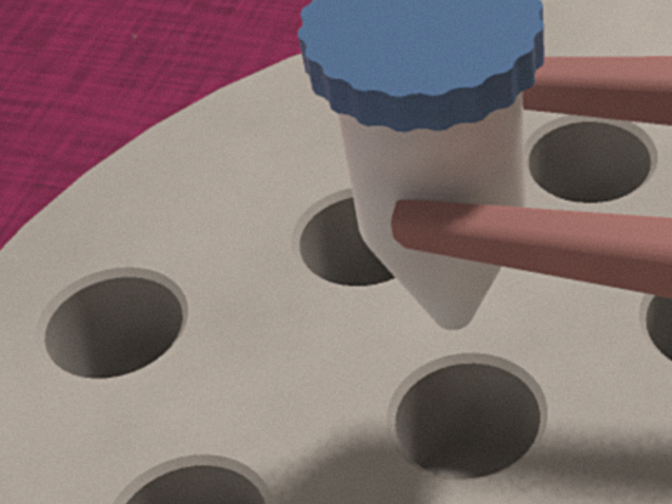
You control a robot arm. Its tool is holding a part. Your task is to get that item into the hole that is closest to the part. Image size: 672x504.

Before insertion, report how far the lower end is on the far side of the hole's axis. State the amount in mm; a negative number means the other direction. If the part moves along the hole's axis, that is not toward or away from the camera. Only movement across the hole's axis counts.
0
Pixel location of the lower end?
[453, 315]
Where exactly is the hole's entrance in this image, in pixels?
[467, 414]
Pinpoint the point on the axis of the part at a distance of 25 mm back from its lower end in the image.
[441, 208]
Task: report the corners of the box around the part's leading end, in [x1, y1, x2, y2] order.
[434, 301, 472, 330]
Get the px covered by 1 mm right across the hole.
5.3
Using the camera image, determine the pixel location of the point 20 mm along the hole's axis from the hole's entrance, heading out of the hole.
[459, 345]
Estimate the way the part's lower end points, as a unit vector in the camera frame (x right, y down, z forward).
[0.02, 0.61, 0.79]
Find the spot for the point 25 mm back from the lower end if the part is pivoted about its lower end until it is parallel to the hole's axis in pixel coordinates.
[441, 208]
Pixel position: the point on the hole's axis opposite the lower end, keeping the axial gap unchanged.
[456, 316]
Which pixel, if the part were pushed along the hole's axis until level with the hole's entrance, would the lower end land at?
[464, 413]
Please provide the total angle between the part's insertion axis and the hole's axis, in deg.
0
